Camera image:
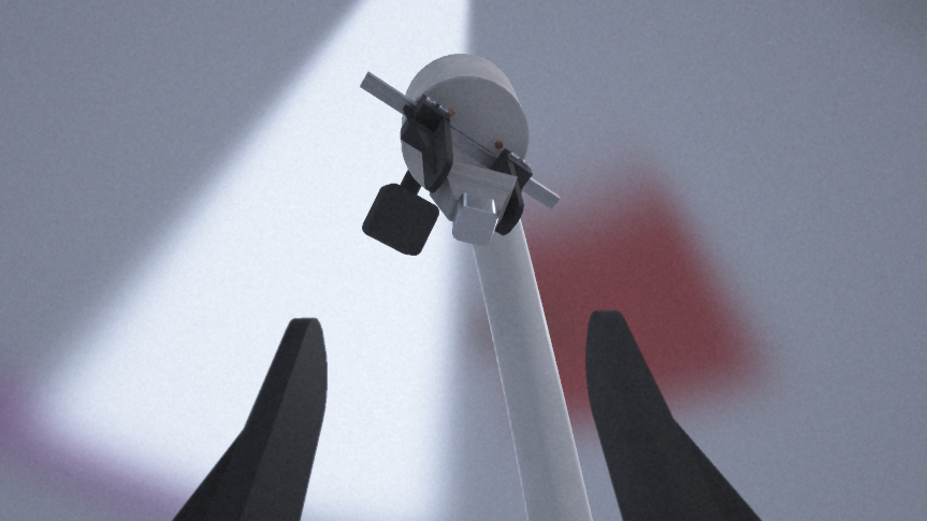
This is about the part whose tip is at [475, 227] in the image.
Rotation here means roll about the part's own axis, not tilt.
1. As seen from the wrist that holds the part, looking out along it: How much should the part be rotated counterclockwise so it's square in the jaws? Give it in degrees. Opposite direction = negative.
19
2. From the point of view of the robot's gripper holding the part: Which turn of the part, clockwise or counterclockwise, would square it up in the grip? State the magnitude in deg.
counterclockwise, 19°
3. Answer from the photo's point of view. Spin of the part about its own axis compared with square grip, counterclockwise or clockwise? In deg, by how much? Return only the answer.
counterclockwise, 19°
